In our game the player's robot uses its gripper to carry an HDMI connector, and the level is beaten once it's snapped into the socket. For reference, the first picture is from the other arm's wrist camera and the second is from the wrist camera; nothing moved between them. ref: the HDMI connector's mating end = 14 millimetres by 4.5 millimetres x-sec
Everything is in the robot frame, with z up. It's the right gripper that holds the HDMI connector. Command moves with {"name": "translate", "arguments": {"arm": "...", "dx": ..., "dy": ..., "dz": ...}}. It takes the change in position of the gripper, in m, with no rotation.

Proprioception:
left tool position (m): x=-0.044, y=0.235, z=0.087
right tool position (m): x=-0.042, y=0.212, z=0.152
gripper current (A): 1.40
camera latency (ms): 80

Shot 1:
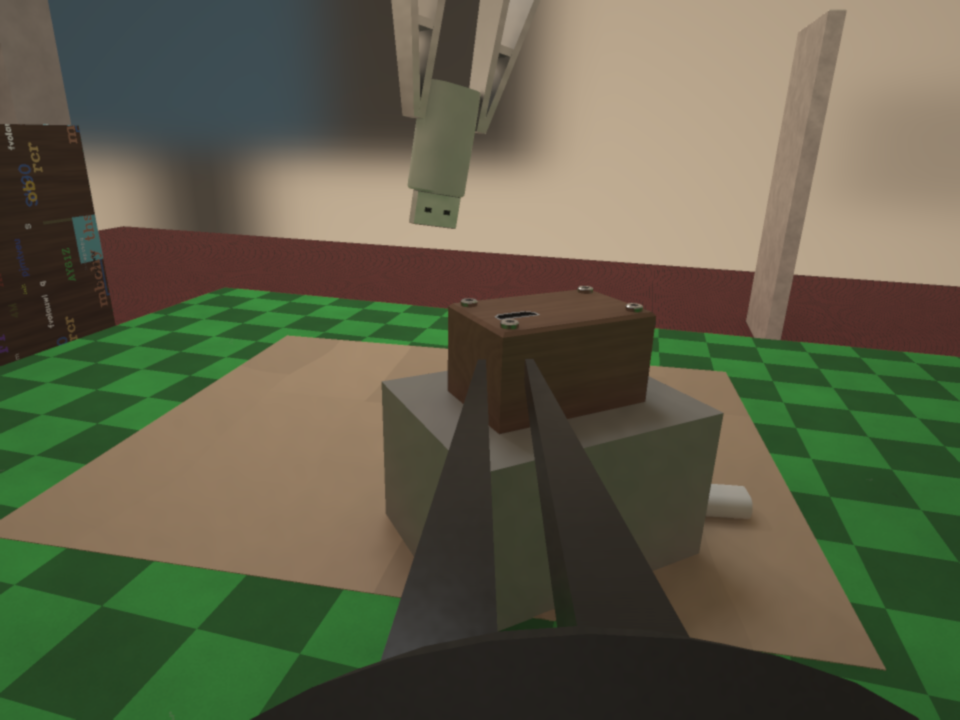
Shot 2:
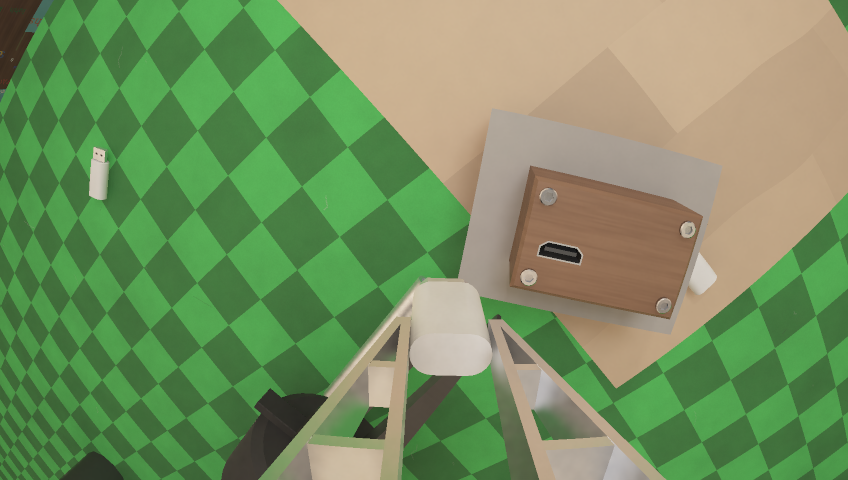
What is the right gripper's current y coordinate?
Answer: 0.212 m

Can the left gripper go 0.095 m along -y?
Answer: {"name": "translate", "arguments": {"arm": "left", "dx": 0.000, "dy": -0.095, "dz": 0.000}}
